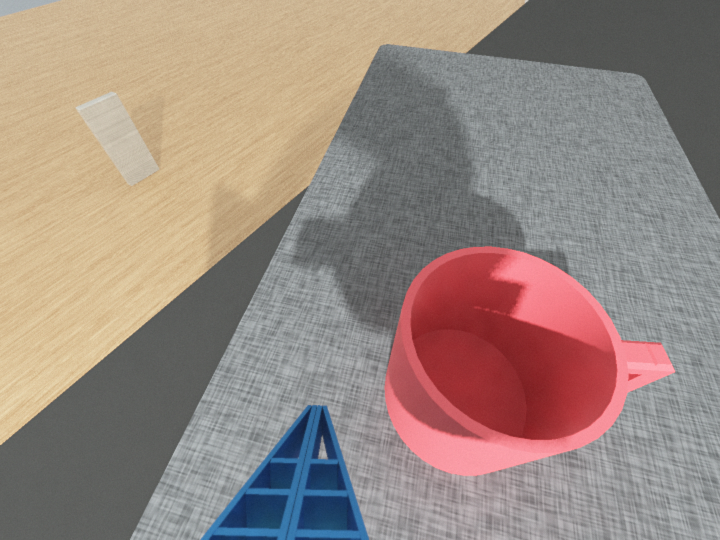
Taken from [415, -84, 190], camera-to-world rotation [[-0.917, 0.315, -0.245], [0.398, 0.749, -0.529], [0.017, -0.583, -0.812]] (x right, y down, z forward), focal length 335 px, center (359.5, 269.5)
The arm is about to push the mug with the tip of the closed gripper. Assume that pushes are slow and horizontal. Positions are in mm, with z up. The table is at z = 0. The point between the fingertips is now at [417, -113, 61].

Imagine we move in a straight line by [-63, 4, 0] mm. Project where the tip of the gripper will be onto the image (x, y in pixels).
[471, 363]

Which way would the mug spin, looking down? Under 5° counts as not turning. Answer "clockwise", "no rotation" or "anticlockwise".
no rotation
